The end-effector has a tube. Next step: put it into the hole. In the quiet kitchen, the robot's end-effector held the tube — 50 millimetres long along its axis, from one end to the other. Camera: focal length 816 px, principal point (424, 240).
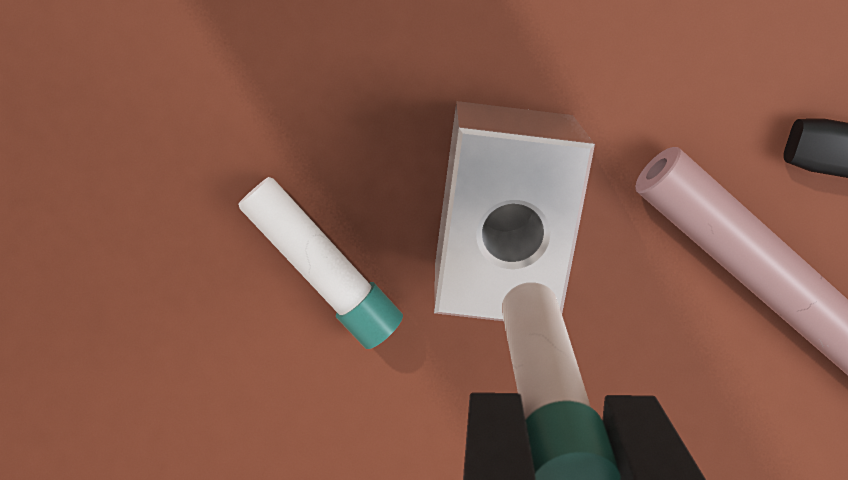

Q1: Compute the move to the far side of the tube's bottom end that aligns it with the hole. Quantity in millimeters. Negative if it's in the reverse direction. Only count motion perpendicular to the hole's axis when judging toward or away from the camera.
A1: -8.0
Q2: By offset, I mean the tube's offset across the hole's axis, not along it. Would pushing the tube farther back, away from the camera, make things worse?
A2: Yes
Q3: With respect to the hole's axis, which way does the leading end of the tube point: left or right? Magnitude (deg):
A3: 0 degrees
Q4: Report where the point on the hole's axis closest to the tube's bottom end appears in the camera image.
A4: (521, 267)
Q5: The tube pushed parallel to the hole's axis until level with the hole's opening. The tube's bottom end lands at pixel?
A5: (520, 268)
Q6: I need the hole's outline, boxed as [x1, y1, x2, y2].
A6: [482, 205, 544, 264]
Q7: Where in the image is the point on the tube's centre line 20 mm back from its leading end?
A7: (544, 363)
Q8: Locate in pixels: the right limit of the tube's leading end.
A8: (553, 298)
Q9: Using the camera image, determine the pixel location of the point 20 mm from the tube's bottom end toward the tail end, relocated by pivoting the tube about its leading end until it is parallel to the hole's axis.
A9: (540, 350)
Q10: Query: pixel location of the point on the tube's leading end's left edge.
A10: (504, 309)
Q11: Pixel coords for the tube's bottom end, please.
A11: (528, 303)
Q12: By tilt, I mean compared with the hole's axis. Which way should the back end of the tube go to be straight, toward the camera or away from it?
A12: Toward the camera, by 9°.
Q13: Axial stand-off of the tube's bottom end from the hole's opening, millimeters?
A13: 19.3 mm
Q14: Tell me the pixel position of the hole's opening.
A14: (513, 235)
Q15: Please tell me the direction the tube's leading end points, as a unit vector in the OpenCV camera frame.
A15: [-0.02, -0.47, 0.88]
